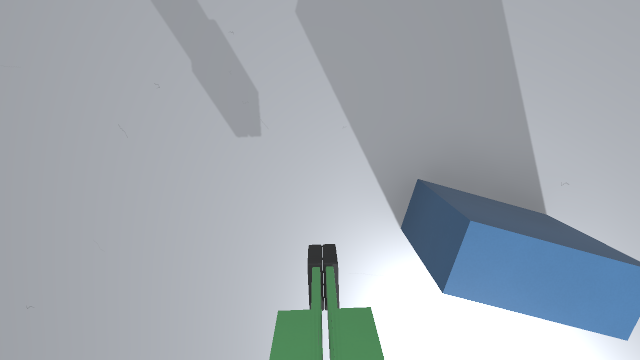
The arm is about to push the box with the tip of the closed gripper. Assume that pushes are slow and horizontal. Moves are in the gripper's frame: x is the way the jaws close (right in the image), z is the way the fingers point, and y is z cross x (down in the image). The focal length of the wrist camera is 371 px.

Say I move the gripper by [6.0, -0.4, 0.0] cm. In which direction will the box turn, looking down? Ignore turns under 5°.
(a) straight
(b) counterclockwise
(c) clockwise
a
